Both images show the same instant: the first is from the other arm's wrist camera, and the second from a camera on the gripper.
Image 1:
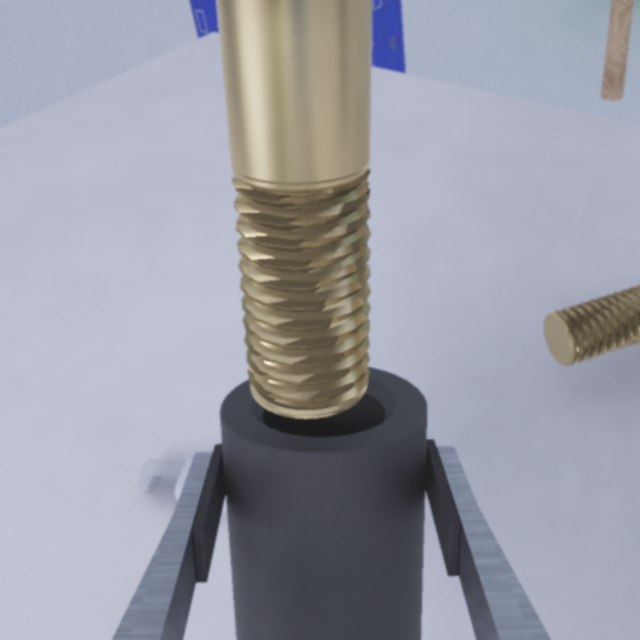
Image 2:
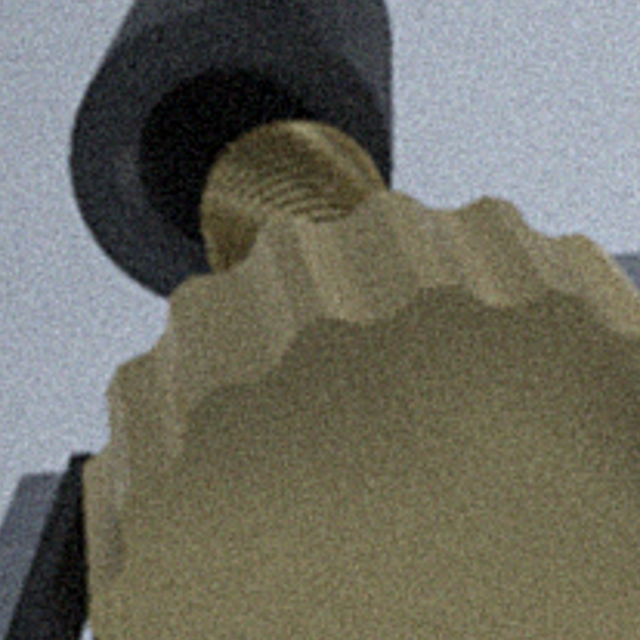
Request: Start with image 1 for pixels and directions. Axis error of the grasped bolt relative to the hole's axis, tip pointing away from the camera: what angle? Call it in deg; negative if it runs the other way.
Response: 10
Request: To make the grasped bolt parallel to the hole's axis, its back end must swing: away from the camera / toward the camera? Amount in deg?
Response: Away, 10 degrees
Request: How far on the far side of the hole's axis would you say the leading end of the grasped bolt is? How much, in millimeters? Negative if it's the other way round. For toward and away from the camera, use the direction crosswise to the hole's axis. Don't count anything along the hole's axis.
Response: -6.8
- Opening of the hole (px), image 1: [323, 402]
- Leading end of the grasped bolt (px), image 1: [309, 385]
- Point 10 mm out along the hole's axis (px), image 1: [322, 349]
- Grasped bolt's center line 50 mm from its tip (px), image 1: [297, 70]
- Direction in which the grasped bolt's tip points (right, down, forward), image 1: [0.02, 0.87, 0.50]
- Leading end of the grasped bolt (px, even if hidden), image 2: [290, 203]
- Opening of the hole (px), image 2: [231, 167]
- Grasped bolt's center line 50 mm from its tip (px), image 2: [370, 406]
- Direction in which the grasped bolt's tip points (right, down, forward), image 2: [-0.21, -0.31, 0.93]
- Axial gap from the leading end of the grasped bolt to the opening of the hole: 6.4 mm
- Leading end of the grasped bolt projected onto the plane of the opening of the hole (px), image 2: [293, 183]
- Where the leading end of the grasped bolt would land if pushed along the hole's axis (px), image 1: [310, 420]
